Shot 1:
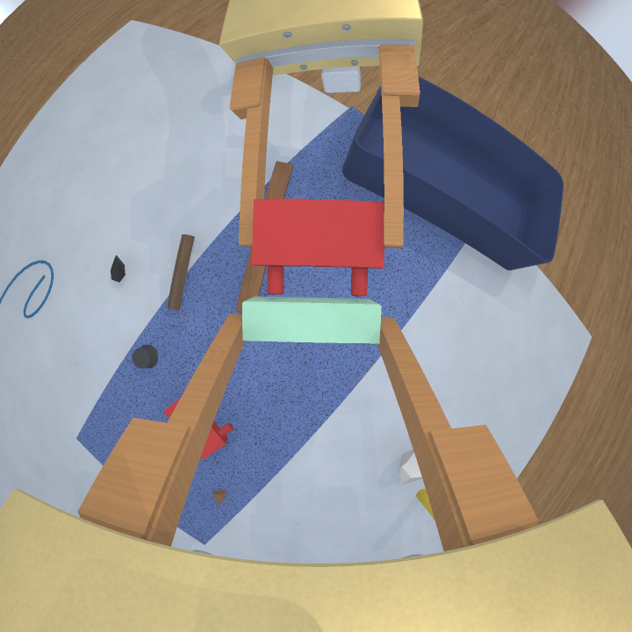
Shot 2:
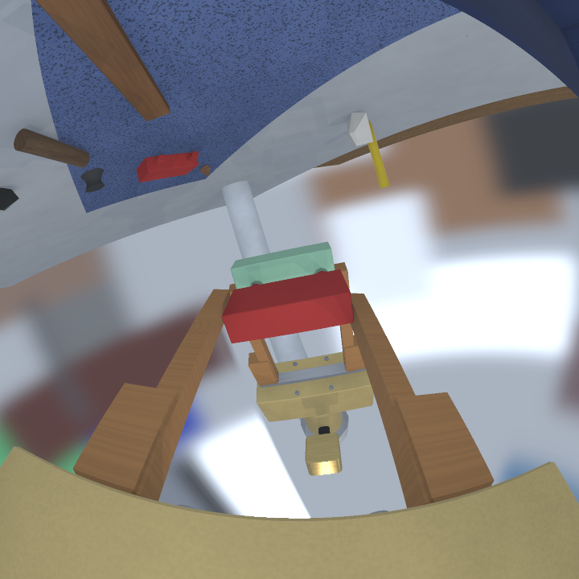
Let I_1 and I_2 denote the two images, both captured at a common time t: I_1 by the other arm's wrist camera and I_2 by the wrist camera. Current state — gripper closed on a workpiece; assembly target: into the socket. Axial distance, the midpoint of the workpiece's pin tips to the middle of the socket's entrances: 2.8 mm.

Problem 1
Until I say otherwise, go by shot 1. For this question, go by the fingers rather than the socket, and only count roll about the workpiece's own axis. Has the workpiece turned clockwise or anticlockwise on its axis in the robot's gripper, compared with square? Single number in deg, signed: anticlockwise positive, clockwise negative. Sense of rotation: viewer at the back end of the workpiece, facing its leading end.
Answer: 14
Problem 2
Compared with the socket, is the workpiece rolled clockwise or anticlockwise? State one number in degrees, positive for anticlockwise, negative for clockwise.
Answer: 0
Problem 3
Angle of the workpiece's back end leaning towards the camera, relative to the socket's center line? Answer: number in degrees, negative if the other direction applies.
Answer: 0
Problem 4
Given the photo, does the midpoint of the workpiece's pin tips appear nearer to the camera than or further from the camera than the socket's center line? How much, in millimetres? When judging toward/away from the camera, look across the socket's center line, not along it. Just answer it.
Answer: further, 0.2 mm
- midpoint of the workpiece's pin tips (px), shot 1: (317, 294)
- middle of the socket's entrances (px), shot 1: (317, 300)
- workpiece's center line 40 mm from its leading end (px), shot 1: (318, 218)
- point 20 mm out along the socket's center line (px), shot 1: (318, 261)
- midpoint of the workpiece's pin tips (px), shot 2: (289, 283)
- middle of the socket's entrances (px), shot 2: (289, 281)
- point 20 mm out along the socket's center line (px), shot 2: (288, 294)
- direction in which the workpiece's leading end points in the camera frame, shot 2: [0.01, -0.40, 0.92]
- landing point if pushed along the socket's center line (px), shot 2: (289, 281)
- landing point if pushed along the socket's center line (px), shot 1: (317, 300)
